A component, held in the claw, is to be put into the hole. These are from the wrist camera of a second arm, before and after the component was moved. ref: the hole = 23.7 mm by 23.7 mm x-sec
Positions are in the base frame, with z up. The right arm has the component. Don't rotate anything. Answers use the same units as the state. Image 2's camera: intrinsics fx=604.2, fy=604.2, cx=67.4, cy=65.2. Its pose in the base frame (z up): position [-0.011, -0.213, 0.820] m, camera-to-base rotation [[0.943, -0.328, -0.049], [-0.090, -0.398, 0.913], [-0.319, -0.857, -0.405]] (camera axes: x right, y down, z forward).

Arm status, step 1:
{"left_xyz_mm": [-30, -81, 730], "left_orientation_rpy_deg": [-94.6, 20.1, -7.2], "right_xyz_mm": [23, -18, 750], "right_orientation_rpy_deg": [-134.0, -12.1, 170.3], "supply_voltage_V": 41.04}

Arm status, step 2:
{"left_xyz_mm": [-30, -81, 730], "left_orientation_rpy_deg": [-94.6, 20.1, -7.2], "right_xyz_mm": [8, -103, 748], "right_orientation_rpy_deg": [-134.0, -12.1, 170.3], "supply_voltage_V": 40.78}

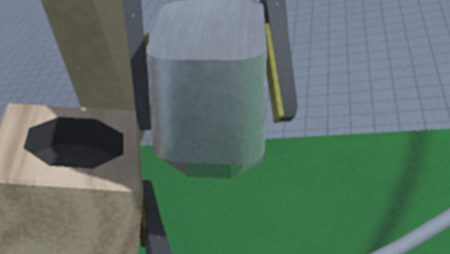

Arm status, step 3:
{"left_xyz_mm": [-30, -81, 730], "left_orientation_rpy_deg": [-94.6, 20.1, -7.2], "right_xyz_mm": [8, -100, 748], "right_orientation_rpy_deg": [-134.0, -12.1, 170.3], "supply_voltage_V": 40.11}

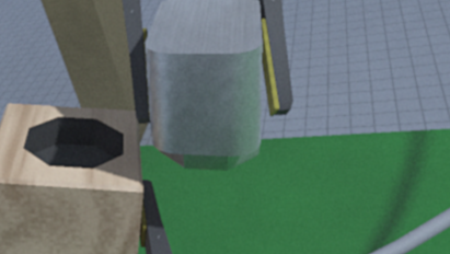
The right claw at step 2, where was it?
[8, -103, 748]
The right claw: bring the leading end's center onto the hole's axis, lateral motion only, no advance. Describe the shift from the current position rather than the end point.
[-28, 8, 10]
